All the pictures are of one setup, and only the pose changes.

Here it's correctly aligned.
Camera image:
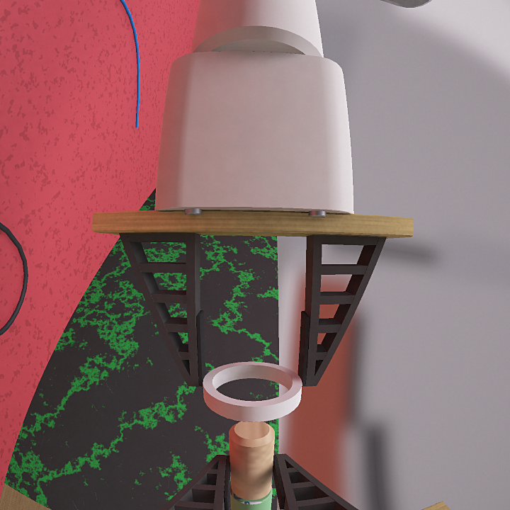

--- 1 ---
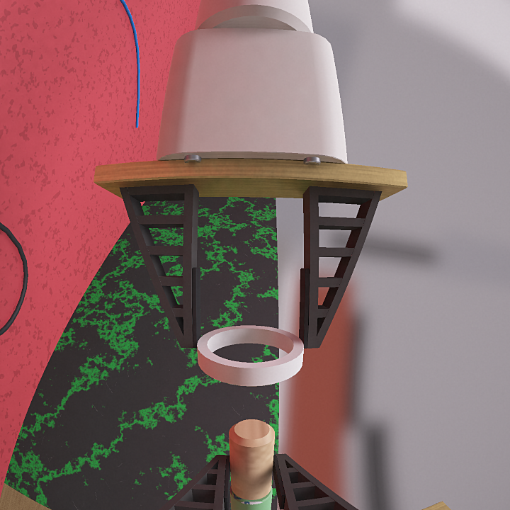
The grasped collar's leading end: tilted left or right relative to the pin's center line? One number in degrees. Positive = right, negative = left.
0

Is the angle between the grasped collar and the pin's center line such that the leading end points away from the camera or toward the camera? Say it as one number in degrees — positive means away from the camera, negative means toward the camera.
4

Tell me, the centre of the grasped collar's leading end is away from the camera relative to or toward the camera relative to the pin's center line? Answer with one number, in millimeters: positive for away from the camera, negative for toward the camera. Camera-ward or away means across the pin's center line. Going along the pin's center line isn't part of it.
-2.2
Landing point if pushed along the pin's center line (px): (249, 432)

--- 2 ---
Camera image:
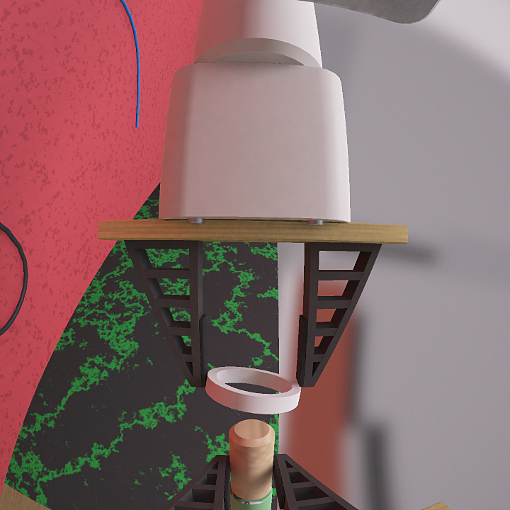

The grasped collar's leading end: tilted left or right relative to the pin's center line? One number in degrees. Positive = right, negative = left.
-9

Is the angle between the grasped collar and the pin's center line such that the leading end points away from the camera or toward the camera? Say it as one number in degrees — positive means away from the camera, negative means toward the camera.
-10

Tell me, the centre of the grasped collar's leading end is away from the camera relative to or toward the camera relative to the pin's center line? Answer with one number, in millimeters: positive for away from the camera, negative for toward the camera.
2.8
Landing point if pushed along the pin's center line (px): (251, 424)

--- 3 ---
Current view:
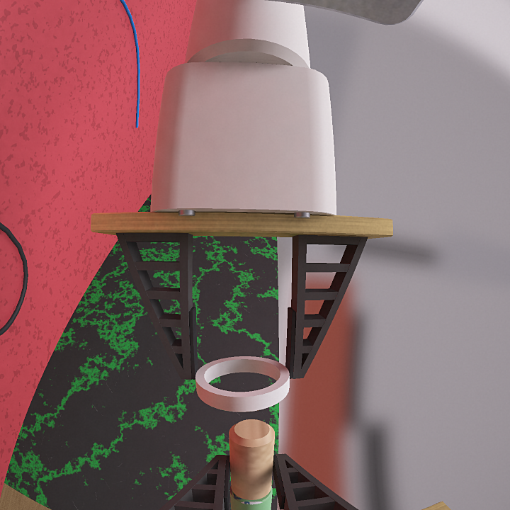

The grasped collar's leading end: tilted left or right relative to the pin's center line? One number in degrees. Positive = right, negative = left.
2

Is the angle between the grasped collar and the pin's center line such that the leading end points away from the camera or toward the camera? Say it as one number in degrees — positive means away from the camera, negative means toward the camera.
0

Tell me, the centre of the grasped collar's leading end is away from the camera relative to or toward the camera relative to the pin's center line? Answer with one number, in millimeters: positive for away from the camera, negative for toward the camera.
5.1
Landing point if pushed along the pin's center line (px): (242, 420)

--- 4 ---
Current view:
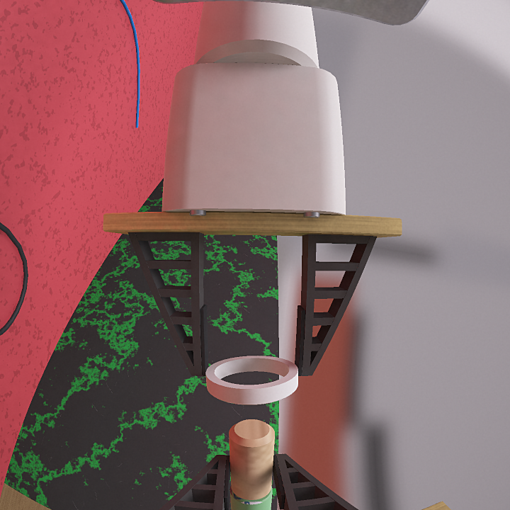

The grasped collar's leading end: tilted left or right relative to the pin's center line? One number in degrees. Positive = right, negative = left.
3

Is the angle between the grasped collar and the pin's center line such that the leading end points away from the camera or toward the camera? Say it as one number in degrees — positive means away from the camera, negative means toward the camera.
-4

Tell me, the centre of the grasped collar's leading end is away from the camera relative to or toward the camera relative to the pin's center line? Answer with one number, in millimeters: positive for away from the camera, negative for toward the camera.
6.7
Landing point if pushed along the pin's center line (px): (252, 418)

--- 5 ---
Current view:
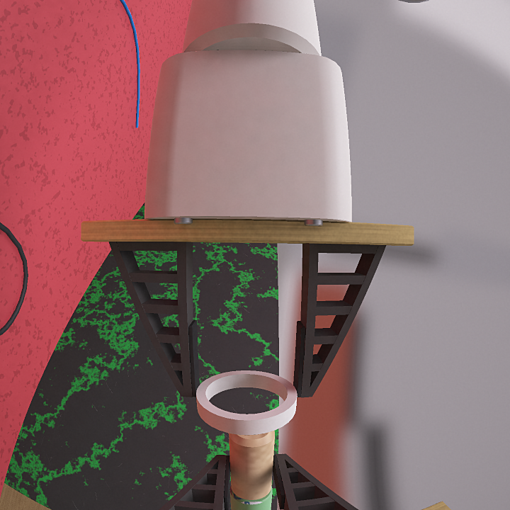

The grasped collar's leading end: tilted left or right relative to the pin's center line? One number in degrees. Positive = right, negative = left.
0

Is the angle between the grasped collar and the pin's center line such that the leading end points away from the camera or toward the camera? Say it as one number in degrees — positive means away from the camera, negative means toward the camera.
1

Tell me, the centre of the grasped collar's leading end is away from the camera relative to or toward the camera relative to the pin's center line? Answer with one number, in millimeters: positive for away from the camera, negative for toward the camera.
-2.7
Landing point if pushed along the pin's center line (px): (246, 433)

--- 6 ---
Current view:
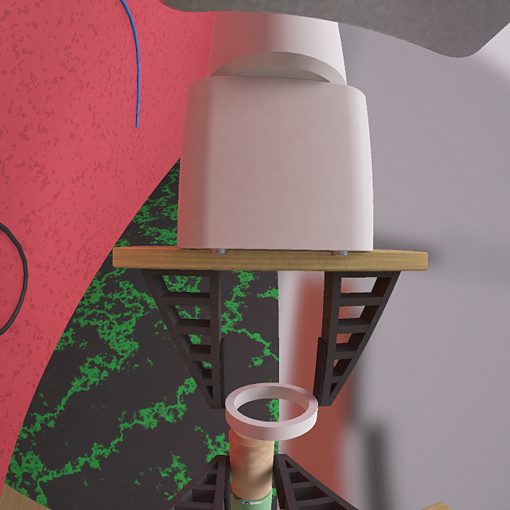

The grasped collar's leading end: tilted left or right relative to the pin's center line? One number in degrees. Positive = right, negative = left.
0

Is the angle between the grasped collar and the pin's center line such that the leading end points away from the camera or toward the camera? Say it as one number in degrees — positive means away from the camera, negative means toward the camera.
-2

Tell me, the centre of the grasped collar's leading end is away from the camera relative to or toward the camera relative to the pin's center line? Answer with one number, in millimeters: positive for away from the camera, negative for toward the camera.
2.7
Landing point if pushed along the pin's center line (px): (270, 425)

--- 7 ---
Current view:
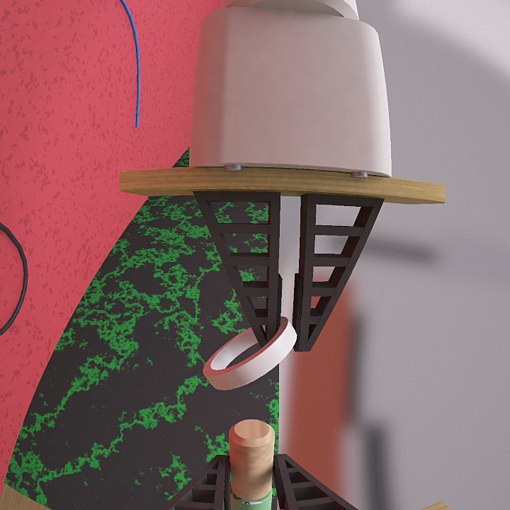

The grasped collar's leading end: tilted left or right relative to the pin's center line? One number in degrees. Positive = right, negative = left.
33

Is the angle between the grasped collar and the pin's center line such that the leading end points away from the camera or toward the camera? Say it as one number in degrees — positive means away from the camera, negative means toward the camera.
1

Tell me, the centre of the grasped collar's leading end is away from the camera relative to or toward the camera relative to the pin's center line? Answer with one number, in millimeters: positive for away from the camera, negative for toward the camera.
1.9
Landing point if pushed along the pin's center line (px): (253, 426)
